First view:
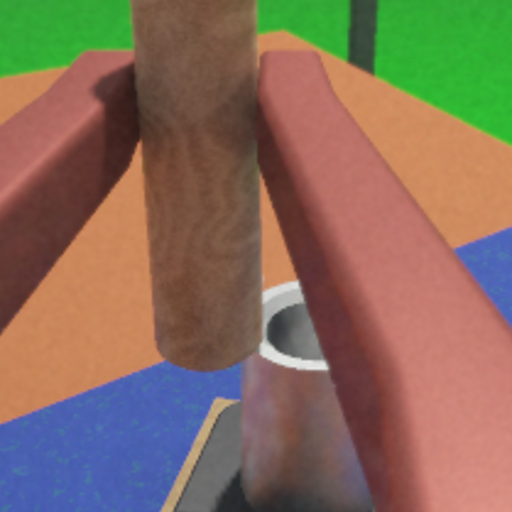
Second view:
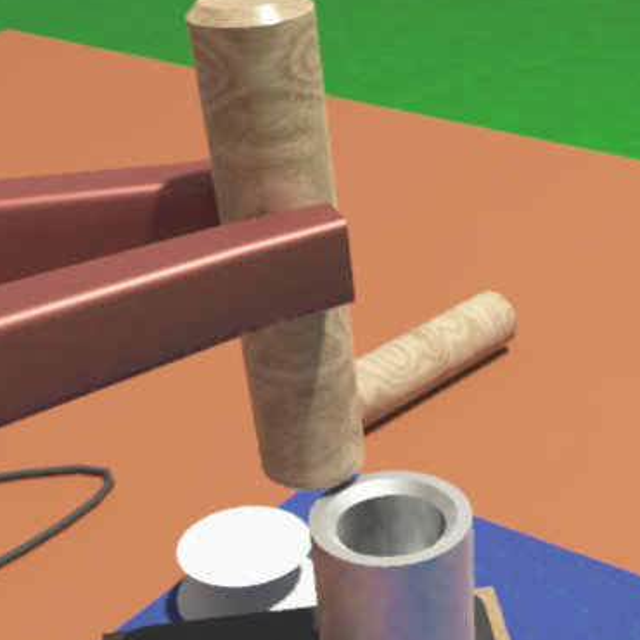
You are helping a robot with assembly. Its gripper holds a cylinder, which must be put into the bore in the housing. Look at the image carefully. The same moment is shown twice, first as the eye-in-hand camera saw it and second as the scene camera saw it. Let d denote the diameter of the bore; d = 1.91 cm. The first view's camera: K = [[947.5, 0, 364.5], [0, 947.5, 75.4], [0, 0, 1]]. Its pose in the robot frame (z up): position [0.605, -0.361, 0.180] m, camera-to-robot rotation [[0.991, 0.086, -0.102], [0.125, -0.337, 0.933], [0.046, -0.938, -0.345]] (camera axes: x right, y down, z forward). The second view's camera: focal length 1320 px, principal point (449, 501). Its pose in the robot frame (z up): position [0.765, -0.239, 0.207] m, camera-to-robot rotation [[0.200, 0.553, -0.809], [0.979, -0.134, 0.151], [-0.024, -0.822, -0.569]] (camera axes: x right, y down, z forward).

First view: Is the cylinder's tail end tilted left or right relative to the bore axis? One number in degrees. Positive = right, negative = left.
-1

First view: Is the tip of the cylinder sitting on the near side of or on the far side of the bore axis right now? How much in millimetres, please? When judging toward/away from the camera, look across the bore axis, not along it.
7.0 mm to the near side

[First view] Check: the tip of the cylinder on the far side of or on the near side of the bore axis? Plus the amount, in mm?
7.0 mm to the near side

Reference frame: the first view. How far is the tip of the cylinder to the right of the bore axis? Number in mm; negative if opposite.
-19.1

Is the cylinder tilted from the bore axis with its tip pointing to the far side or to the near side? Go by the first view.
far side

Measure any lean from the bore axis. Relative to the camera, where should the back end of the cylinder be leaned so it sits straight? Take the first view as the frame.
Away from the camera
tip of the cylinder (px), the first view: (210, 344)
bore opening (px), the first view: (317, 321)
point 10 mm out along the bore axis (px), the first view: (319, 274)
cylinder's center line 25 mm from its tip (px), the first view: (204, 219)
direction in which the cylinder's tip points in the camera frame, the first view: [-0.02, 0.93, 0.37]
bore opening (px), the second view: (390, 516)
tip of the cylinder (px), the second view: (314, 468)
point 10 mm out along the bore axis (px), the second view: (387, 467)
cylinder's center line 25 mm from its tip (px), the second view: (297, 344)
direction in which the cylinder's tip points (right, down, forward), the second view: [0.06, 0.83, 0.56]
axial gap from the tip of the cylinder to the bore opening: 0.4 mm
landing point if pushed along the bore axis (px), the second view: (314, 470)
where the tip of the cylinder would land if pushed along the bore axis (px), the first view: (210, 346)

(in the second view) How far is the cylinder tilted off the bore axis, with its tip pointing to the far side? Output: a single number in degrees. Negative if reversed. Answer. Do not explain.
-1

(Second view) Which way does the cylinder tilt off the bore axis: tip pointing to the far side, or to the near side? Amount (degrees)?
1 degree to the near side
